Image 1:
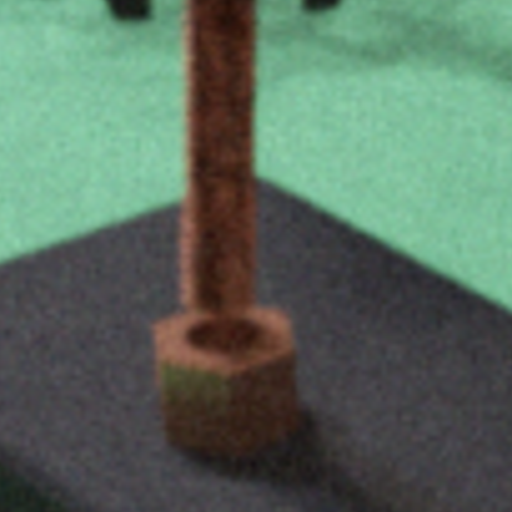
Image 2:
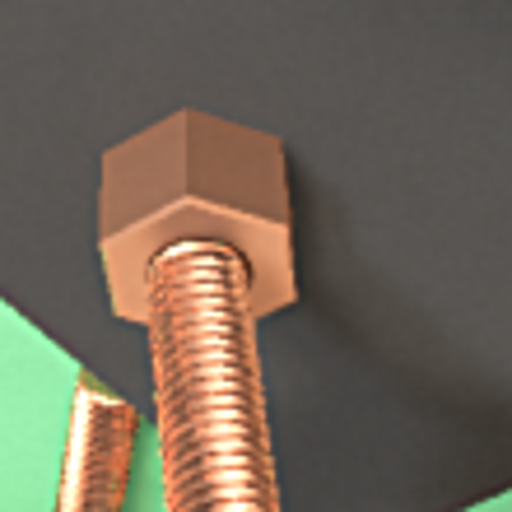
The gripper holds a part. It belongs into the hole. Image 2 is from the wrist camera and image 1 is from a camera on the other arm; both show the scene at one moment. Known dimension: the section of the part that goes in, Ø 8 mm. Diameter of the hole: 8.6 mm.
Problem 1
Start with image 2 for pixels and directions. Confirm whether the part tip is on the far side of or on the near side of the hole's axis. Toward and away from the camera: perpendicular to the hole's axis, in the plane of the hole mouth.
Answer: Near side

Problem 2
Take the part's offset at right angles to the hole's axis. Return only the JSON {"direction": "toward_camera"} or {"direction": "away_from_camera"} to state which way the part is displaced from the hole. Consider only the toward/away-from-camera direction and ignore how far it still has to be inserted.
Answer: {"direction": "toward_camera"}

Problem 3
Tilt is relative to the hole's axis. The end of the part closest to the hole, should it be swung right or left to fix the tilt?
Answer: It should be swung right.

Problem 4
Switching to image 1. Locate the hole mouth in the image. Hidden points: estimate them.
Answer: (223, 334)

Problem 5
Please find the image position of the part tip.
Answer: (219, 303)

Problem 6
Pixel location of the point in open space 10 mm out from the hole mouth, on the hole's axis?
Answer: (217, 251)

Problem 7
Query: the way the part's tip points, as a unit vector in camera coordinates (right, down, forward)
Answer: [-0.08, 0.85, 0.53]

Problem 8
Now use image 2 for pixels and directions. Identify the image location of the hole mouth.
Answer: (199, 275)

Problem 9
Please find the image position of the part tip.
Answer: (195, 273)

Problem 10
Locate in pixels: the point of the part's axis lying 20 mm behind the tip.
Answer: (219, 481)

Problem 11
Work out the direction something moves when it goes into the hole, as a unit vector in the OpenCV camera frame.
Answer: [-0.04, -0.73, 0.68]

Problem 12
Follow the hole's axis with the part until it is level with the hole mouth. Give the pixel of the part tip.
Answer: (195, 251)

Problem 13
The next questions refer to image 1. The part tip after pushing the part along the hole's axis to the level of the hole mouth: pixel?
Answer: (221, 322)
